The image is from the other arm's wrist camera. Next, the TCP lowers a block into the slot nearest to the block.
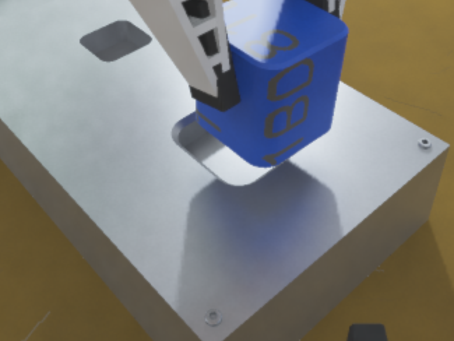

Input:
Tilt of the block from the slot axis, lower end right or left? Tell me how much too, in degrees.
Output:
Left, 3°
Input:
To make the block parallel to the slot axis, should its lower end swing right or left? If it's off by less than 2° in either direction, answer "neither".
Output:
Right
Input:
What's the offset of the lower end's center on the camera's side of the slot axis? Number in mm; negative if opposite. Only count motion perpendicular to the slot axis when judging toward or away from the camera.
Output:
7
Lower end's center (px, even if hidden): (263, 122)
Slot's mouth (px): (241, 132)
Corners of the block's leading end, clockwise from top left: (191, 117), (264, 79), (335, 126), (262, 173)
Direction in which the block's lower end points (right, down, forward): [-0.03, 0.78, 0.62]
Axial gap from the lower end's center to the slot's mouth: 11 mm
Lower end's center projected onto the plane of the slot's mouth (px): (263, 149)
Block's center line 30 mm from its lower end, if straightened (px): (264, 37)
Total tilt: 4°
